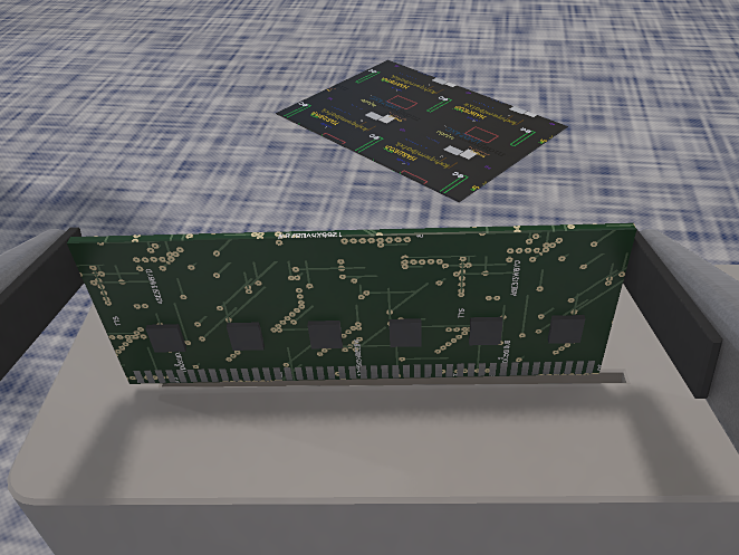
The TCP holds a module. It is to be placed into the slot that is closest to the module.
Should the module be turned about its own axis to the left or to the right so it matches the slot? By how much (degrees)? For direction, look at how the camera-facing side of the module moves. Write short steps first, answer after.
Across its bottom, its midline runs from (142, 381) to (586, 371)
Matched to the slot, that would run from (142, 378) to (587, 374)
So it's rolled about 1° to the right
So: Left, 1°
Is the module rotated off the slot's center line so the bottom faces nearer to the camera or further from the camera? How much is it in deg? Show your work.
If it were straight, the module would be seen about 41° from end-on
It's seen about 40° from end-on
Its top leans 41 - 40 = 1° nearer to the camera, so its bottom points further from the camera
So: Further, 1°
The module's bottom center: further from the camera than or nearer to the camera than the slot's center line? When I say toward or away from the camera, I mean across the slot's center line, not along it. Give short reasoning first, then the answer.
Bottom at (363, 376), slot at (392, 378)
Gap along the axis ≈ 2.7 mm
Pushed straight in, it lands at (363, 385)
Its miss has a component of 5.5 px nearer to the camera
Scale that way ≈ 4.02 px/mm
Offset = 5.5 / 4.02 = 1.4 mm
So: Nearer
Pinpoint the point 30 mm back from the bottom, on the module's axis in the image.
(351, 254)
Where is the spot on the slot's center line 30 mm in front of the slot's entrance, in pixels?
(386, 258)
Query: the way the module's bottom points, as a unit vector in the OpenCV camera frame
[0.03, 0.75, 0.66]
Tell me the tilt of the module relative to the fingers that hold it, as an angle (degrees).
76°
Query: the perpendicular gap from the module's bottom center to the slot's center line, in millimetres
5.7 mm
